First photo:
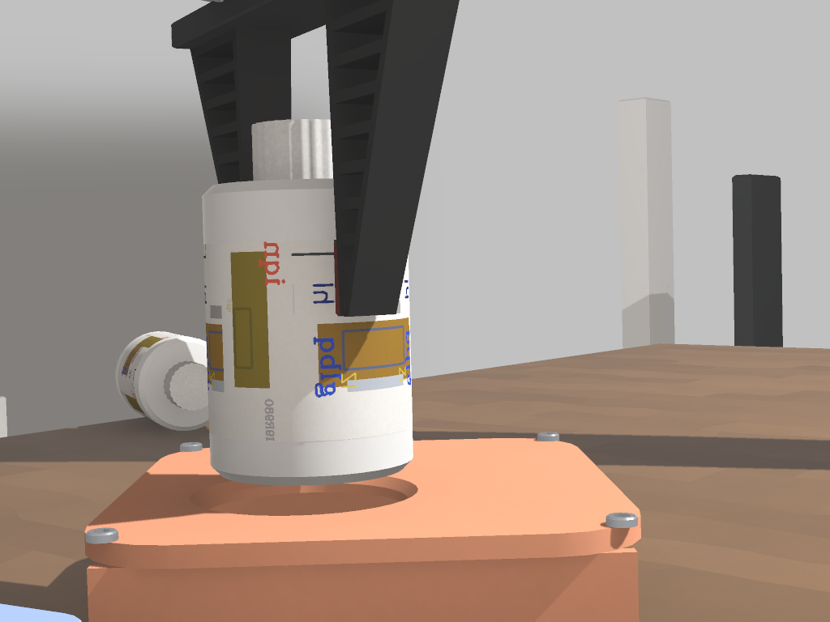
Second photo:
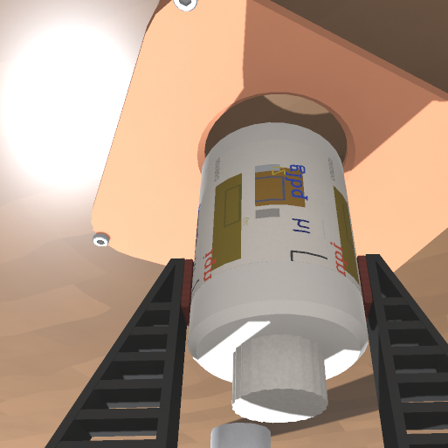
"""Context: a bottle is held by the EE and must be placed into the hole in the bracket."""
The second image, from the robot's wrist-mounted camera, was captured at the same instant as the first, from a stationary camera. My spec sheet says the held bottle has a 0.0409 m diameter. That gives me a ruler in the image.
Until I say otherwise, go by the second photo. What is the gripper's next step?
Shift the bottle 1.3 mm to the right and 1.3 mm toward the viewer. Then slide it straight in.
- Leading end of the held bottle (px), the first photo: [312, 469]
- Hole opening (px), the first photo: [304, 492]
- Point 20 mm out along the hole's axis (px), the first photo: [301, 394]
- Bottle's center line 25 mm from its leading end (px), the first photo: [309, 346]
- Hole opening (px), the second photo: [276, 162]
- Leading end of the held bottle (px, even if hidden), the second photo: [272, 176]
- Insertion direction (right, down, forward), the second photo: [-0.01, -0.83, 0.55]
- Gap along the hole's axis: 4.7 mm
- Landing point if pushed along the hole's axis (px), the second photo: [271, 165]
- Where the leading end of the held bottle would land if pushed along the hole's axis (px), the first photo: [313, 492]
